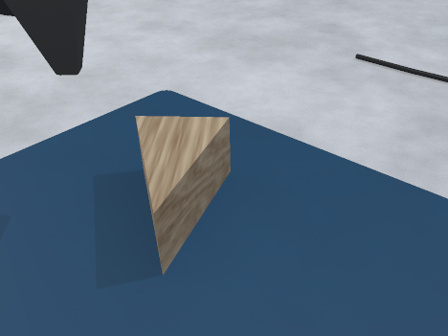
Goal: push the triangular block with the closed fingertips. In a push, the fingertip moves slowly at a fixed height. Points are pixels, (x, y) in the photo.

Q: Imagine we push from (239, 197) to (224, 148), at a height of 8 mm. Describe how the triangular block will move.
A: It slides, and turns counterclockwise by about 20° (seen from above).
